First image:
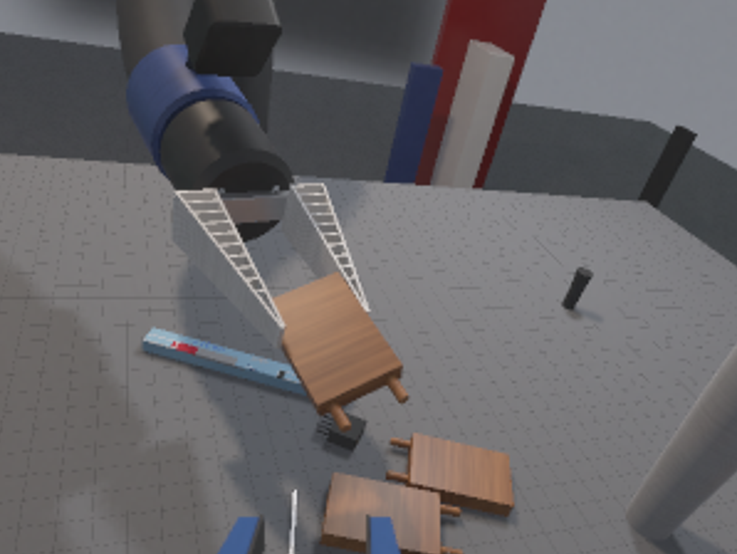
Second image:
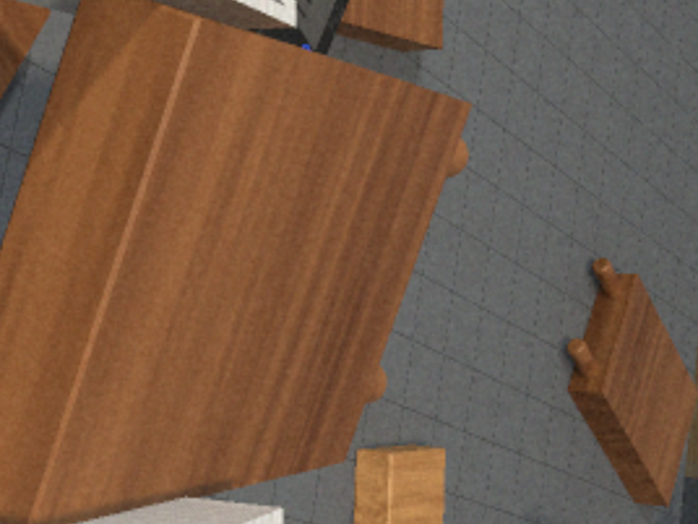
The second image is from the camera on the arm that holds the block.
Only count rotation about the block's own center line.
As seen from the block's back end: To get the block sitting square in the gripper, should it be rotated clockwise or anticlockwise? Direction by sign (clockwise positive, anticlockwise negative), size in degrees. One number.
-19.3
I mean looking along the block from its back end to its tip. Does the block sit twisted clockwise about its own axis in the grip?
Yes
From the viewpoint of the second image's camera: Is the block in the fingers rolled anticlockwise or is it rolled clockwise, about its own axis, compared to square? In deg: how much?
Clockwise, 19.3 deg
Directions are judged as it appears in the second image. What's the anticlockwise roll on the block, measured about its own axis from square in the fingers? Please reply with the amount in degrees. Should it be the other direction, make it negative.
-19.3
